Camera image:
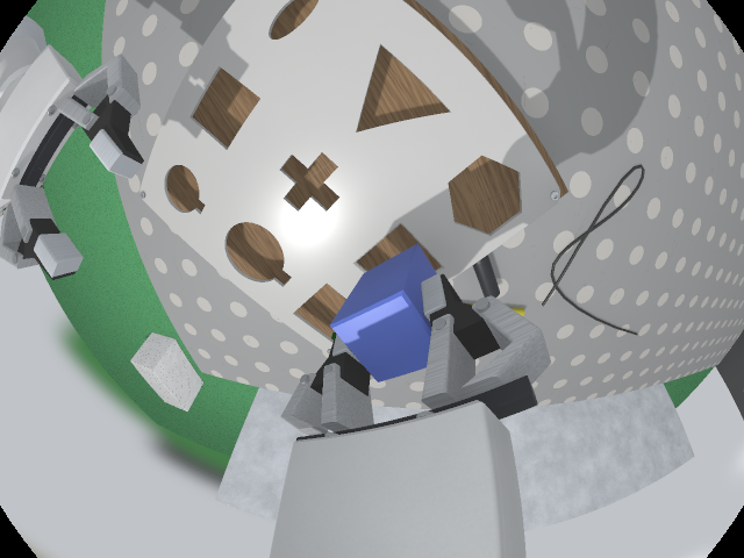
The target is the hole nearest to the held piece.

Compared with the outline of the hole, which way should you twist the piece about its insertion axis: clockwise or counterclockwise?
Twist it counterclockwise.

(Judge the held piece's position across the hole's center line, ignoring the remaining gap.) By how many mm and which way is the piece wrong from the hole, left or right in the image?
5 mm right

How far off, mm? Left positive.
-5 mm

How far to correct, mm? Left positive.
5 mm

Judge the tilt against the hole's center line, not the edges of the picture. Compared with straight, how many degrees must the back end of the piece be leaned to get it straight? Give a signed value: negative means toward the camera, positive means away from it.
+8°

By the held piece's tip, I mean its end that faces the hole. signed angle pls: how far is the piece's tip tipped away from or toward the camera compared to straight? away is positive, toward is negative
+8°

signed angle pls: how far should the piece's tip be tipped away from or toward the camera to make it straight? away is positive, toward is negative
-8°

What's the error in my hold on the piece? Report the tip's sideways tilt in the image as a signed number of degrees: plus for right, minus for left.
8°

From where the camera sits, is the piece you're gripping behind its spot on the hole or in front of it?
Behind
